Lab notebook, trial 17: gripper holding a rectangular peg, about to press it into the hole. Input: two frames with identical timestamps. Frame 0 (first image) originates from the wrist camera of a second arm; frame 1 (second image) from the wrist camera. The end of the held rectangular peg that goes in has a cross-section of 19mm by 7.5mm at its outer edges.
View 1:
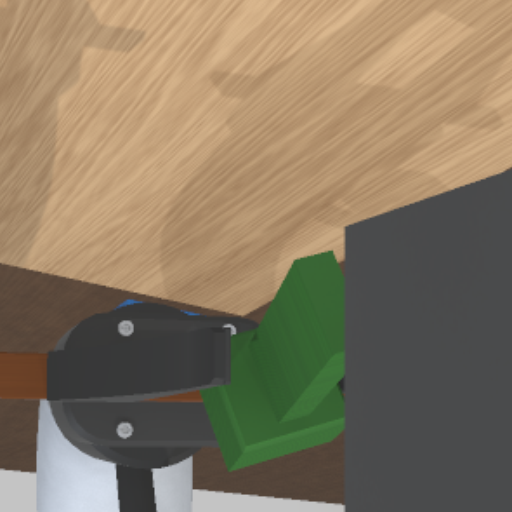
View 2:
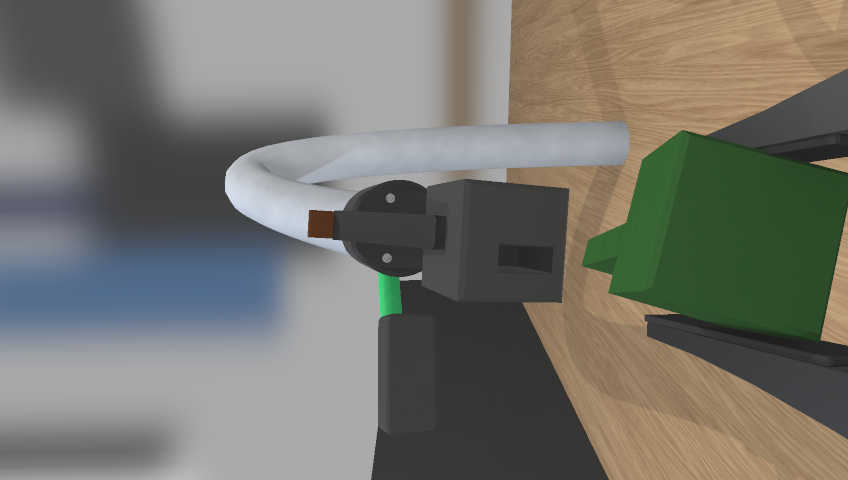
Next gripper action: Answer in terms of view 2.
Tilt the rectangular peg's rear end 7° toward the bottom of the picture and 21° further from the camera, pivoting on its tip. Roll it 14° anticlockwise, as seen from its rear end. Shift the rectangular peg 3 mm toward the bottom of the picture and 9 mm nearer to the camera. Then guide it straight in.

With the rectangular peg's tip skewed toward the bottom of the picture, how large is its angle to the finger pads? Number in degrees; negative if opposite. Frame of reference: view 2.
7

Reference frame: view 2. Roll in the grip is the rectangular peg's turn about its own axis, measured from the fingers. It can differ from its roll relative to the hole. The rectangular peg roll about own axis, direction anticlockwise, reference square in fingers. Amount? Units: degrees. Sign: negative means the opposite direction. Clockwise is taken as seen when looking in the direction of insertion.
-15

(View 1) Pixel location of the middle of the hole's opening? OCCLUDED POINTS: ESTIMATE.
[434, 345]

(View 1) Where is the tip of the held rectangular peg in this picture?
[333, 300]

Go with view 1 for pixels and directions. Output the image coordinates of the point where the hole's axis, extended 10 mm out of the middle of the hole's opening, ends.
[395, 347]

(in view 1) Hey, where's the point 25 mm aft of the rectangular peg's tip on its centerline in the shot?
[296, 353]

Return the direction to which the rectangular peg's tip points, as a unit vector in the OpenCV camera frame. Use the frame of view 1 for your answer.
[0.09, -0.35, -0.93]

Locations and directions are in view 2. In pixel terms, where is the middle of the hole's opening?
[526, 259]

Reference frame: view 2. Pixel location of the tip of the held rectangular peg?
[619, 262]

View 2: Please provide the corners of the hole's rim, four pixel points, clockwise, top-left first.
[500, 244], [554, 247], [552, 273], [498, 271]

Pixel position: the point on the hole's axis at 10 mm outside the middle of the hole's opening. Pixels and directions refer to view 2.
[542, 261]

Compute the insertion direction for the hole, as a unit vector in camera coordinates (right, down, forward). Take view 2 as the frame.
[-0.30, -0.04, 0.95]

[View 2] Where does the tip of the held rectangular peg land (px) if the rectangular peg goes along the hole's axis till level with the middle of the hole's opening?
[550, 254]

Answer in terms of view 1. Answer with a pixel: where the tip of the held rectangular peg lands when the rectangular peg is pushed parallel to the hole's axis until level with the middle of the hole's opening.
[447, 280]
